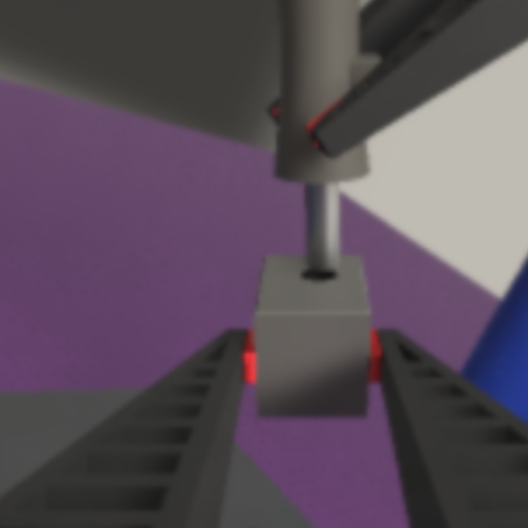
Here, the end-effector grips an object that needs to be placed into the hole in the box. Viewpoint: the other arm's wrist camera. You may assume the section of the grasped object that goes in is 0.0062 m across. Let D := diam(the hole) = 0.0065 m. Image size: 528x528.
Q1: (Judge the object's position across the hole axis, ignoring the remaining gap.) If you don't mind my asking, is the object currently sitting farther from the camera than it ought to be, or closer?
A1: farther
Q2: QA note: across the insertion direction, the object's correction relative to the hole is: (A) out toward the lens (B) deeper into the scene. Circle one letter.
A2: A
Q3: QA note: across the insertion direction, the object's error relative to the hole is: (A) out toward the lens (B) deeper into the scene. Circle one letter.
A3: B
